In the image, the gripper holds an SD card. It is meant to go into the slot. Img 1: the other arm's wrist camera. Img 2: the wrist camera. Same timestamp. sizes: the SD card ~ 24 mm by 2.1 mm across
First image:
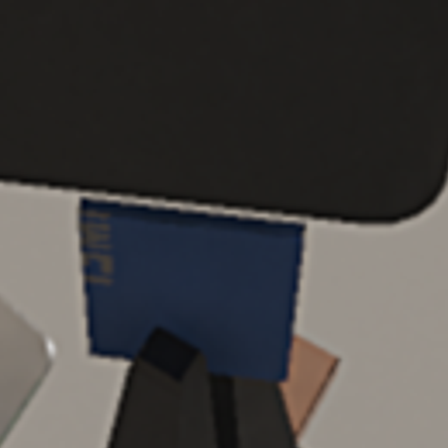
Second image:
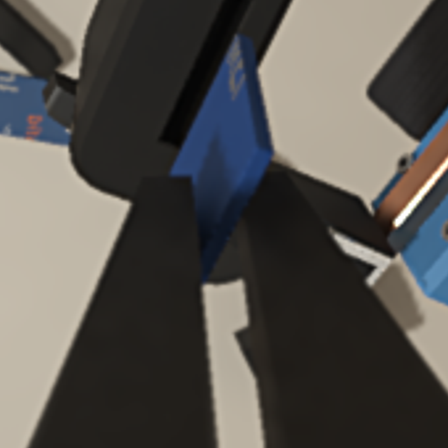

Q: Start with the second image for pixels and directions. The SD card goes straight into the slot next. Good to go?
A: Yes. It's lined up and straight, so guide it straight in.

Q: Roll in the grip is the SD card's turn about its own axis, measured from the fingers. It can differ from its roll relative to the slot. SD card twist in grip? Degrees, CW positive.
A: +24°

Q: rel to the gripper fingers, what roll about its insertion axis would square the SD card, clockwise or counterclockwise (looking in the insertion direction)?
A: counterclockwise
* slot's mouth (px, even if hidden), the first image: (187, 149)
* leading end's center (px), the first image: (190, 216)
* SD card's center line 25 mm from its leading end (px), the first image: (188, 333)
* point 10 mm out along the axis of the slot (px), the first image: (186, 205)
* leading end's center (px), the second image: (207, 112)
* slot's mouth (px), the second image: (204, 73)
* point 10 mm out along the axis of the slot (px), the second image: (207, 103)
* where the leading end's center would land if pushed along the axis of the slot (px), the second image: (203, 76)
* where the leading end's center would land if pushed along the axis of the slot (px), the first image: (192, 149)

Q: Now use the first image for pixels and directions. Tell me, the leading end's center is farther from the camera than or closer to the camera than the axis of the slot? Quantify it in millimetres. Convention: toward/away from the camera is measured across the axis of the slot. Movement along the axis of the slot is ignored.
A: closer, 0.1 mm

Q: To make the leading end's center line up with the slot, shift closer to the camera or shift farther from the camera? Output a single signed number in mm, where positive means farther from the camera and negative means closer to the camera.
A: 0.1
